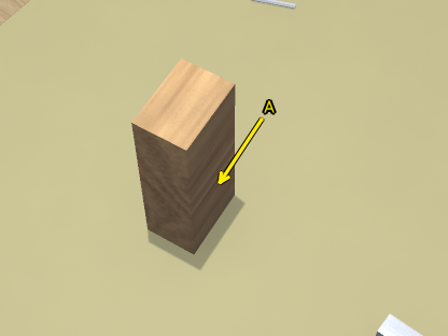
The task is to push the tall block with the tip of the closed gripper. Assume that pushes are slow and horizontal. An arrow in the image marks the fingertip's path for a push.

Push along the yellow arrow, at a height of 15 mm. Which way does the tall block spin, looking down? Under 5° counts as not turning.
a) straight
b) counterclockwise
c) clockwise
c
